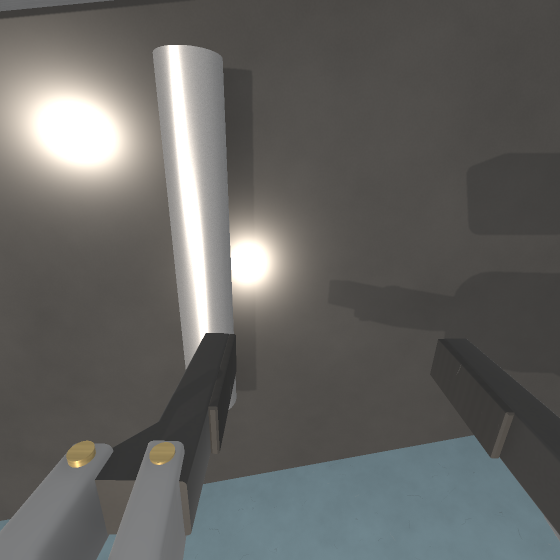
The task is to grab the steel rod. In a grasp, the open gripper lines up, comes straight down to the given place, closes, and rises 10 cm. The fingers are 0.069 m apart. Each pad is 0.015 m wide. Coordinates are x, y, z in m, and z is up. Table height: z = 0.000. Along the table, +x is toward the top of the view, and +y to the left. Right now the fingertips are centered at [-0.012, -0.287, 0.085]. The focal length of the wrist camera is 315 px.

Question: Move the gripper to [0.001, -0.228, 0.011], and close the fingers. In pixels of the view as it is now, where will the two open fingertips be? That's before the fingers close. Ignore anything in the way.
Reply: [146, 258] and [270, 262]

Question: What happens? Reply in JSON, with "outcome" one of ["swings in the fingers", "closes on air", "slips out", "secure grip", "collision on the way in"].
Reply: {"outcome": "secure grip"}
